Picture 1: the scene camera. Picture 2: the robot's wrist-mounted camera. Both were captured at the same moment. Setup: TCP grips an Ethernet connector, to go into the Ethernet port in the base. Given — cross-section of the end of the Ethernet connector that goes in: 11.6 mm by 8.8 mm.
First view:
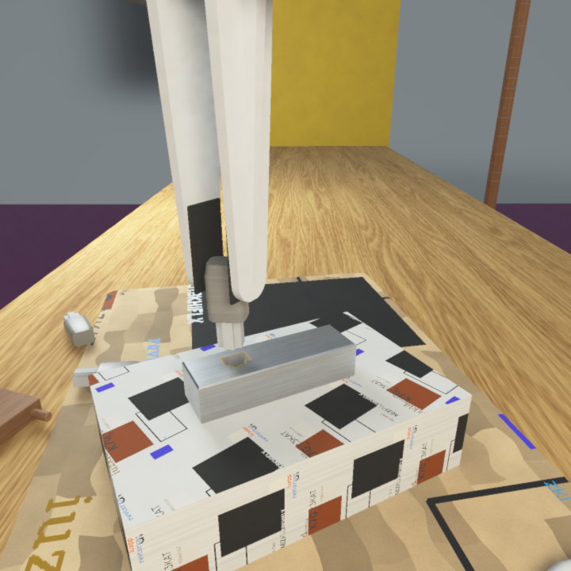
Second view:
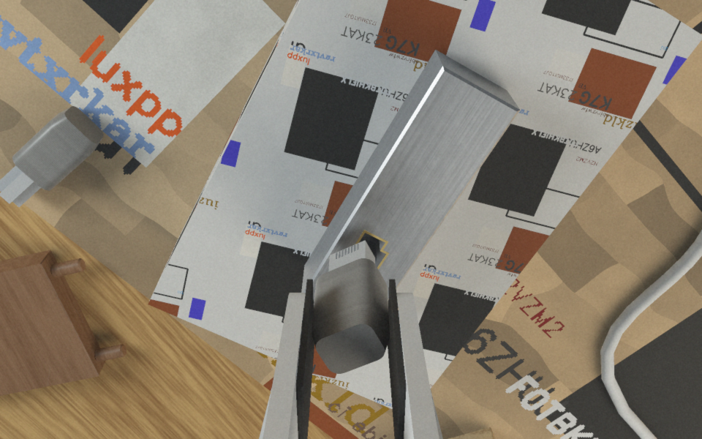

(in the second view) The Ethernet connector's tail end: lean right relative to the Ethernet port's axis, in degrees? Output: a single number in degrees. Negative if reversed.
-1
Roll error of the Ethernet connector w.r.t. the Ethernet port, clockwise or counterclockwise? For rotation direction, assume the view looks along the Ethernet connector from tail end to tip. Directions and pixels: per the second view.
Clockwise
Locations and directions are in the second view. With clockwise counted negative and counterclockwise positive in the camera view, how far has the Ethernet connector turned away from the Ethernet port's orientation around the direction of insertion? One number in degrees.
-34°
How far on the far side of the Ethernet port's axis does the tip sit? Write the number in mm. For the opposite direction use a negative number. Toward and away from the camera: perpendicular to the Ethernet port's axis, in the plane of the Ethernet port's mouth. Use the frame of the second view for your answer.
-2.2
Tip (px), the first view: [231, 344]
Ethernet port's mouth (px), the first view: [235, 358]
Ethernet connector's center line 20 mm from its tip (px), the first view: [228, 306]
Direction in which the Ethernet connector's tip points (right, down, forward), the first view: [0.03, 0.92, 0.40]
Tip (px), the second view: [352, 256]
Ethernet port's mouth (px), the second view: [365, 252]
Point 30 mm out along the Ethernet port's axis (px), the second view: [367, 309]
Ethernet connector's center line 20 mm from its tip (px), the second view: [351, 295]
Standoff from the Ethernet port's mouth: 5.6 mm
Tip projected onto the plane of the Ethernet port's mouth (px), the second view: [352, 246]
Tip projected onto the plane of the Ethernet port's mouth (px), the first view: [232, 354]
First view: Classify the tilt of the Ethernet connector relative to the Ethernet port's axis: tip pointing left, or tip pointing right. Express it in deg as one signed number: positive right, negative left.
1
